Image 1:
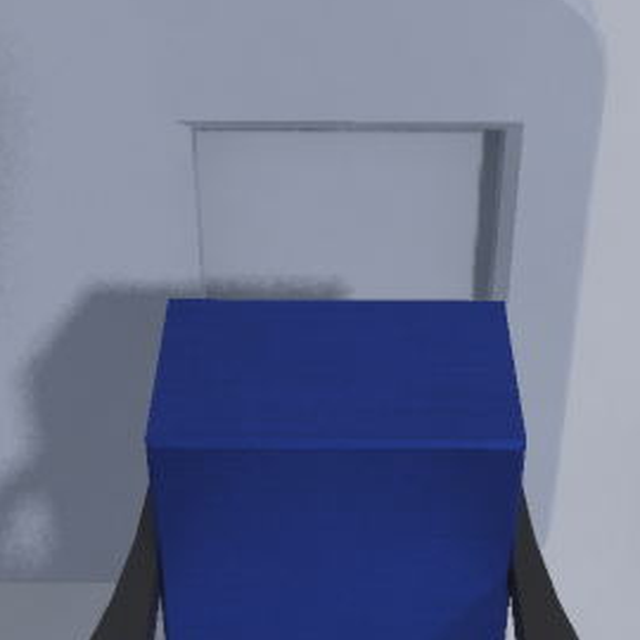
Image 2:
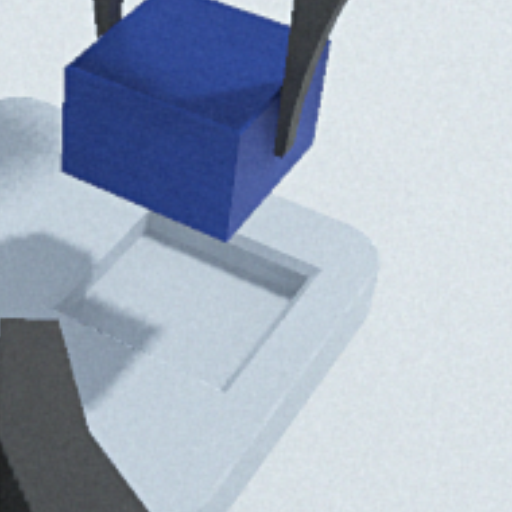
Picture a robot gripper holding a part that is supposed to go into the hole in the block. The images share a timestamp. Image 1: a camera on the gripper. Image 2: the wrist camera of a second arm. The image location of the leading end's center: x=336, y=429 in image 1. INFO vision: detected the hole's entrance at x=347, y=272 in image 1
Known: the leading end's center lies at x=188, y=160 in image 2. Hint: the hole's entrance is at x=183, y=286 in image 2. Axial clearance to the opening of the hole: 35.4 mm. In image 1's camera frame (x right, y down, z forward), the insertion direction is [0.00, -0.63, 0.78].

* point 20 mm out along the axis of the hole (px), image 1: x=348, y=353
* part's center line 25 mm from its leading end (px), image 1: x=335, y=569
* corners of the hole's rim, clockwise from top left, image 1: x=189, y=134, x=507, y=136, x=486, y=393, x=206, y=392
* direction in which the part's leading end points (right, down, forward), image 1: [0.00, -0.63, 0.78]
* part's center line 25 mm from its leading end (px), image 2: x=198, y=59
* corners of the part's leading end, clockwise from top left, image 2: x=65, y=174, x=156, y=88, x=309, y=147, x=224, y=242
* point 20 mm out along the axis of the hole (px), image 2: x=190, y=218
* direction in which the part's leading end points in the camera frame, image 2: [0.01, 0.77, 0.63]
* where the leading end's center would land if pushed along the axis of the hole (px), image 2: x=175, y=285
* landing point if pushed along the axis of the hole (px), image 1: x=336, y=276
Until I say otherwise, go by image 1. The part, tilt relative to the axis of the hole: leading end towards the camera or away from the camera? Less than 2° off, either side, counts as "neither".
neither
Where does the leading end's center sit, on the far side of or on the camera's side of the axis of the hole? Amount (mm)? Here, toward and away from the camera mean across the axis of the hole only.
far side, 1 mm
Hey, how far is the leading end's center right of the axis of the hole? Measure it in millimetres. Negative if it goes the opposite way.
-2
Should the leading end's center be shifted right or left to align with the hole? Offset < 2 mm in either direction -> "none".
none
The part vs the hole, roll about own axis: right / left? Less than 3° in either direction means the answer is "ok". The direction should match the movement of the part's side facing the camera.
ok
